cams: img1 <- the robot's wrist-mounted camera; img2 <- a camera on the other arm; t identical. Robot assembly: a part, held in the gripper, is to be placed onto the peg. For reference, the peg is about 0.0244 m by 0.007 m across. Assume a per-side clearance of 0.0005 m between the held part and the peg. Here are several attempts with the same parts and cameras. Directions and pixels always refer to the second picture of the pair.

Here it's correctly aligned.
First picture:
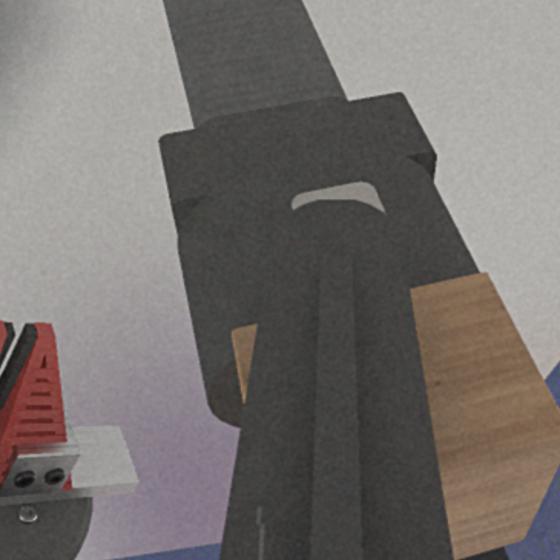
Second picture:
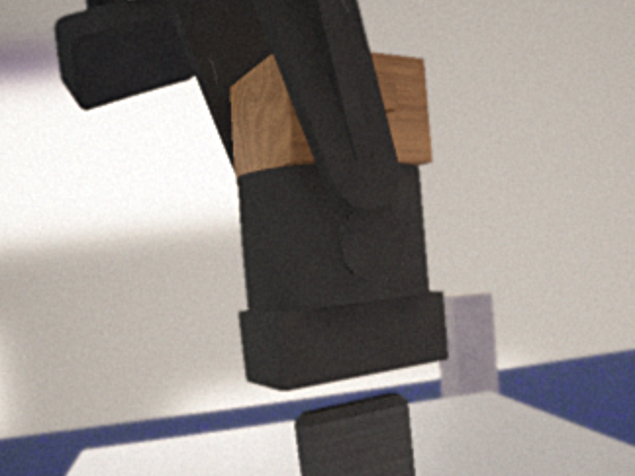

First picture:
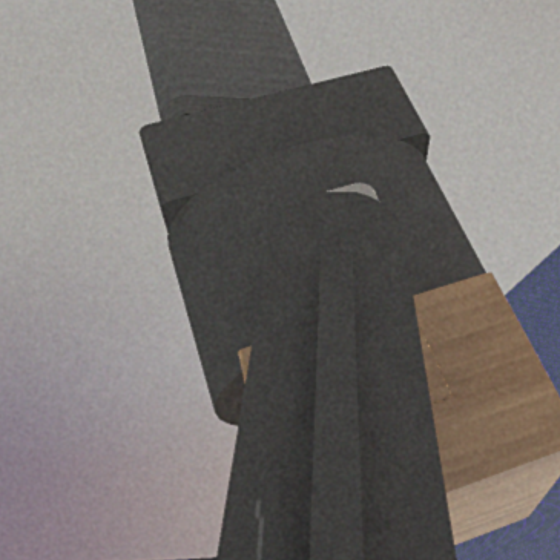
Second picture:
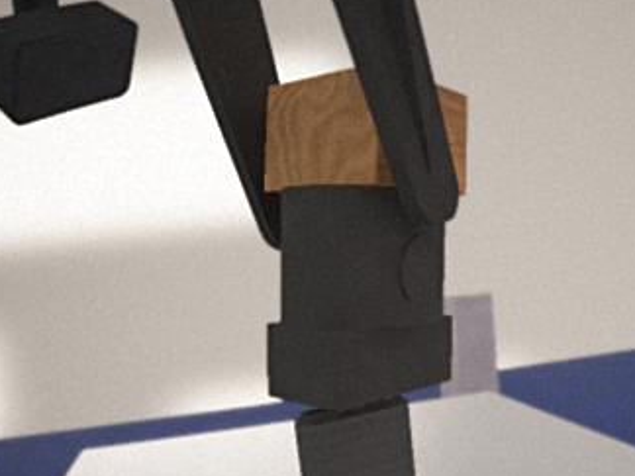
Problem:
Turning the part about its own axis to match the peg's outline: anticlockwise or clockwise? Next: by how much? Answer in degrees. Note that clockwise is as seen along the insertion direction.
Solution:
clockwise, 19 deg

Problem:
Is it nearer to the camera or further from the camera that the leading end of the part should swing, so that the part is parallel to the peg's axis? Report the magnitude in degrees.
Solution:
nearer, 1 deg

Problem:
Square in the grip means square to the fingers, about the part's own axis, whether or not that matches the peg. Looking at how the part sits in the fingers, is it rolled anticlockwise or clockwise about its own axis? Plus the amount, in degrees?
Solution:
anticlockwise, 2 deg

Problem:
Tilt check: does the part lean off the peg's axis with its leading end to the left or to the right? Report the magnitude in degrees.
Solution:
left, 6 deg

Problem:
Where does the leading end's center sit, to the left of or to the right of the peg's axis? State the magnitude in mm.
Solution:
right, 3 mm
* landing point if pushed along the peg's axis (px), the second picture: (366, 399)
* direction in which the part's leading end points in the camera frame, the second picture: [-0.02, 0.99, 0.15]

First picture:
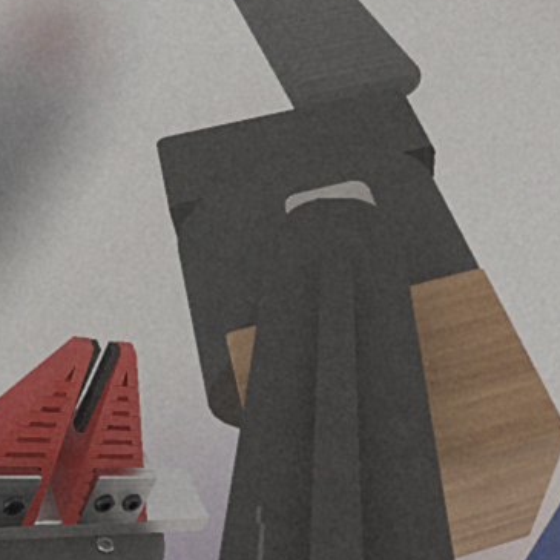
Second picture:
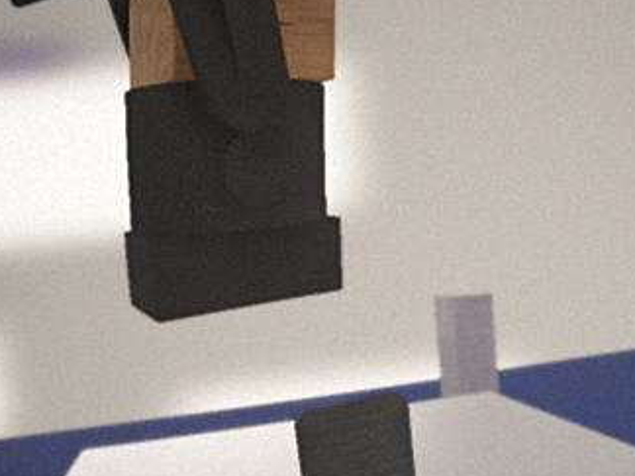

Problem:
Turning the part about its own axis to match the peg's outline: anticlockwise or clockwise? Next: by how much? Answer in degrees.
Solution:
clockwise, 3 deg

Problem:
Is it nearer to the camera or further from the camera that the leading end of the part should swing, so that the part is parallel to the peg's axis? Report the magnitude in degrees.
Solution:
nearer, 10 deg

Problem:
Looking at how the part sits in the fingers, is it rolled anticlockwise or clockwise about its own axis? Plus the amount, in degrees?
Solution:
anticlockwise, 3 deg

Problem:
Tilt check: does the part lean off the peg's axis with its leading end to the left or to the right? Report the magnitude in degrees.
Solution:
left, 2 deg

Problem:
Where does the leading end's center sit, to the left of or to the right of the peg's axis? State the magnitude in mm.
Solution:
left, 19 mm
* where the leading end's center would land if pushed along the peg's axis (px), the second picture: (251, 418)
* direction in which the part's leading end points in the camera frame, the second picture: [0.00, 0.95, 0.30]

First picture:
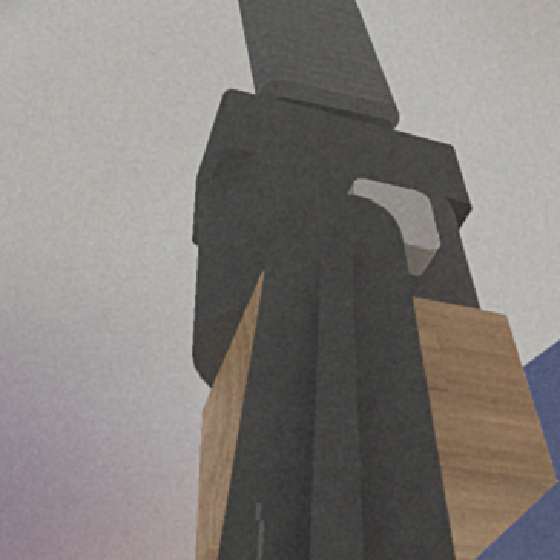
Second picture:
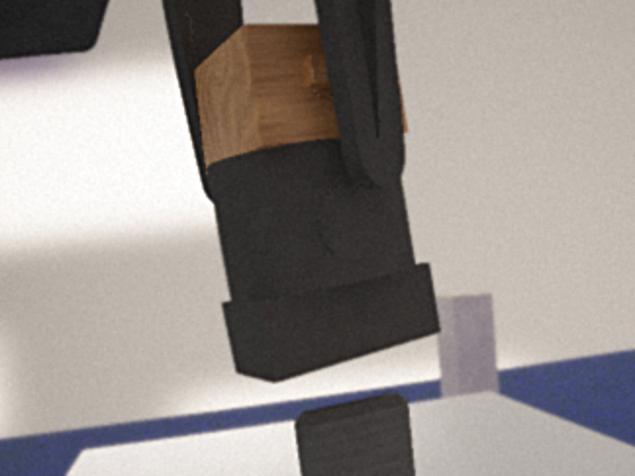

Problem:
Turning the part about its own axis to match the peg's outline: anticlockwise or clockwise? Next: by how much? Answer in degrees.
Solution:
clockwise, 1 deg

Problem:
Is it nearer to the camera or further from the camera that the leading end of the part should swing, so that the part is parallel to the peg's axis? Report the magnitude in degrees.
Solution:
nearer, 3 deg

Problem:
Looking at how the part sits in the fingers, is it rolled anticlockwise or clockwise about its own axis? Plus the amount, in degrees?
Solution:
clockwise, 21 deg

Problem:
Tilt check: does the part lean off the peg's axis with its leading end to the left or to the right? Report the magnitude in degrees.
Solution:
right, 5 deg

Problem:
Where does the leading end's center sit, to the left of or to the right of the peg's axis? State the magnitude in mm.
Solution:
left, 1 mm
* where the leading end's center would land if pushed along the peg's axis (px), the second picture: (345, 406)
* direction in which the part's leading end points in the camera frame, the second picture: [0.16, 0.97, 0.21]

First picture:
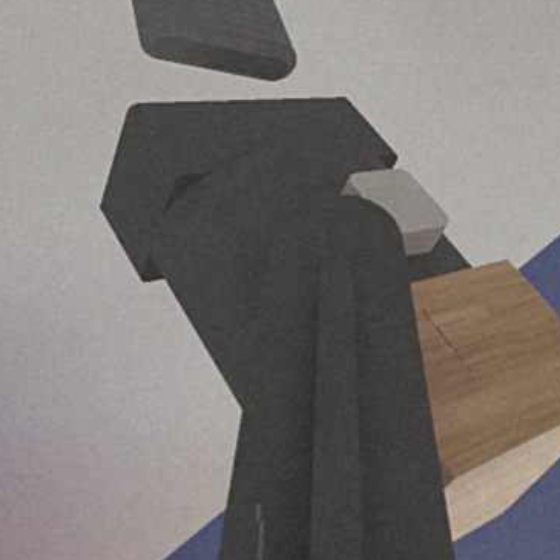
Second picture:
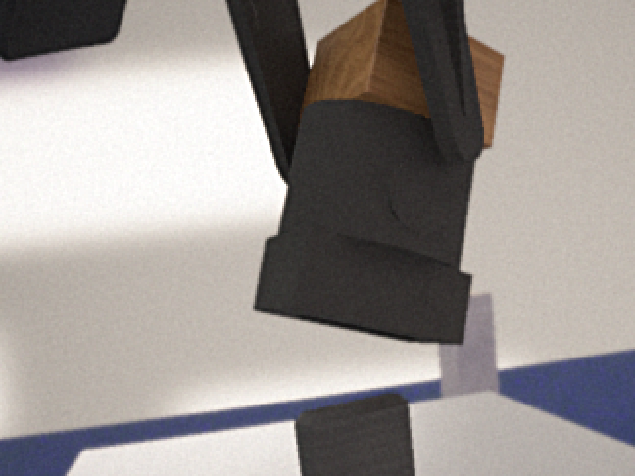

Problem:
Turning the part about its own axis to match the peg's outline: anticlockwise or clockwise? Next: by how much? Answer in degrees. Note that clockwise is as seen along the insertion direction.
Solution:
0 deg

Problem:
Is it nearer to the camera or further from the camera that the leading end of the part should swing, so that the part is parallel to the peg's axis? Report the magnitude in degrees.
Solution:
further, 10 deg

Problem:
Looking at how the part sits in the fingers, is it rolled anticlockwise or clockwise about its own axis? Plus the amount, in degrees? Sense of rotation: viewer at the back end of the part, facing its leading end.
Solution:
clockwise, 23 deg

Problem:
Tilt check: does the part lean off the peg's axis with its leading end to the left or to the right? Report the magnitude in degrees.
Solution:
left, 15 deg

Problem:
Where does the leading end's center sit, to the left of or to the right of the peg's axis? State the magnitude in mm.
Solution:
right, 3 mm
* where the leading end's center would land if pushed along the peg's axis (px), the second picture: (367, 406)
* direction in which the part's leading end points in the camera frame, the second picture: [-0.15, 0.99, -0.07]

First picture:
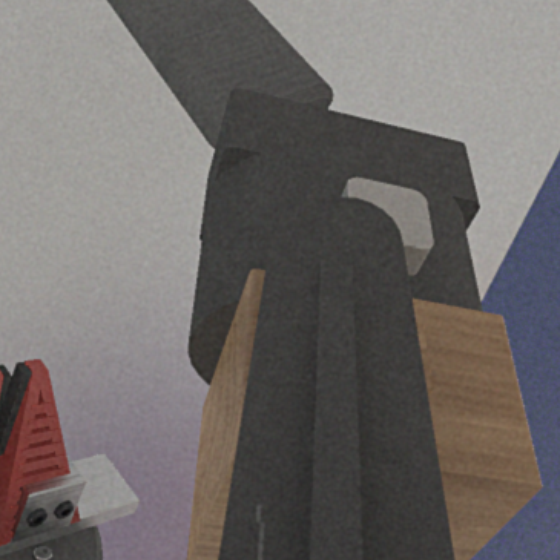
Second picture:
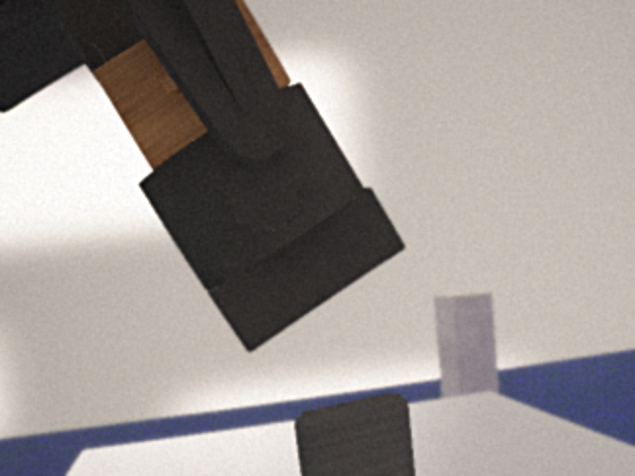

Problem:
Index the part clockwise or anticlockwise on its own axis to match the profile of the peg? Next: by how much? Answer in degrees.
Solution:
anticlockwise, 19 deg

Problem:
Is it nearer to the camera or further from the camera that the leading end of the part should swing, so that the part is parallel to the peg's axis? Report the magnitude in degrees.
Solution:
nearer, 11 deg

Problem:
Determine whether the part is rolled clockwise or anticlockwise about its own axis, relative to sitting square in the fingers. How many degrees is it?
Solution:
clockwise, 18 deg

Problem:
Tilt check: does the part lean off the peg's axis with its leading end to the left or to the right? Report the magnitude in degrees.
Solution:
right, 26 deg

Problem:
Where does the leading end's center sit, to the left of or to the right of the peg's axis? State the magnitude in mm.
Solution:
left, 4 mm
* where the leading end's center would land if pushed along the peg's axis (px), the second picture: (331, 398)
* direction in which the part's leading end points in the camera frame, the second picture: [0.48, 0.80, 0.36]
